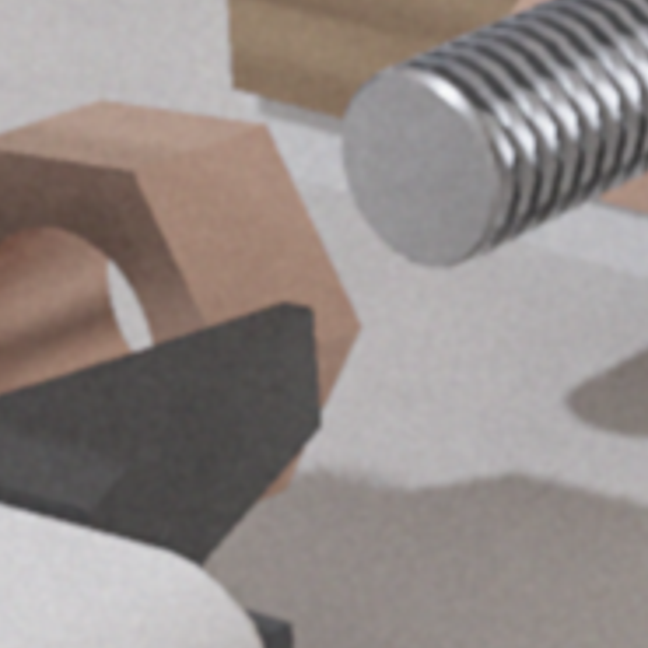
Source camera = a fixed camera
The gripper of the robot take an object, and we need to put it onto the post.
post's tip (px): [415, 171]
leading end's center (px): [196, 294]
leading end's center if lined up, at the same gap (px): [149, 296]
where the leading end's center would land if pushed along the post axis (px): [461, 168]

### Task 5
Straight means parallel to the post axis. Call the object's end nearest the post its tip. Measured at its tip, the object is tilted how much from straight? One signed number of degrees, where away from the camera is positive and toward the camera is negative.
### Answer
+5°

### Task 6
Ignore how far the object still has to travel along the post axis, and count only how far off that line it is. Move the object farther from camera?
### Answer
Yes

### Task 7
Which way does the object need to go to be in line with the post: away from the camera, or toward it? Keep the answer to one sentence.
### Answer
It needs to go away from the camera.

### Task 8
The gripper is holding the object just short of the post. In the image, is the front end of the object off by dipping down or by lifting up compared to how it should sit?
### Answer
down

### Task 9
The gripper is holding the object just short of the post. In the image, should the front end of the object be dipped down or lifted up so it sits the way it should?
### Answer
up
